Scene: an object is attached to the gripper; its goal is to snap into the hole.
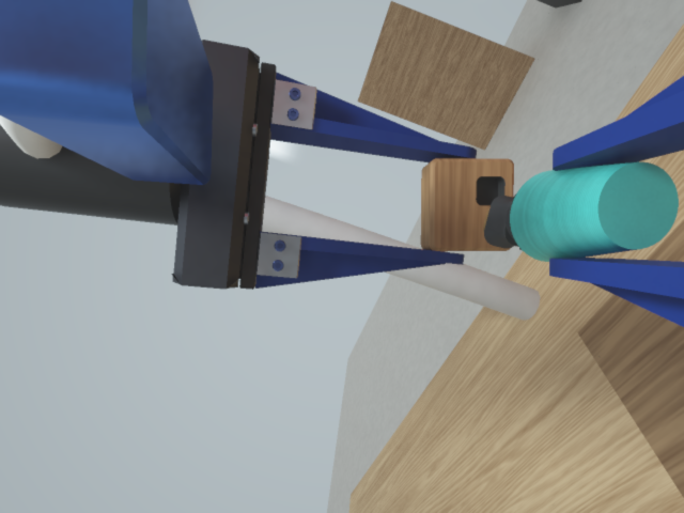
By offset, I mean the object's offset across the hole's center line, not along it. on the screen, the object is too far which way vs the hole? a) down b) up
a
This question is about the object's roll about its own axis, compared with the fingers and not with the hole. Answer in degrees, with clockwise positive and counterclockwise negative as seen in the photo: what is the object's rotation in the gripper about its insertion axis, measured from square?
+13°
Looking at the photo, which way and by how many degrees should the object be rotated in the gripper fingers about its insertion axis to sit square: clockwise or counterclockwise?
counterclockwise, 13°
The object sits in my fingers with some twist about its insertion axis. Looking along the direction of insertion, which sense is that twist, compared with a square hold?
Clockwise
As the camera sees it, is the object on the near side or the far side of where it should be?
the near side
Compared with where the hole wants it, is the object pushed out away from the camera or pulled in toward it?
Pulled in
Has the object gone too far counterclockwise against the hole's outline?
No
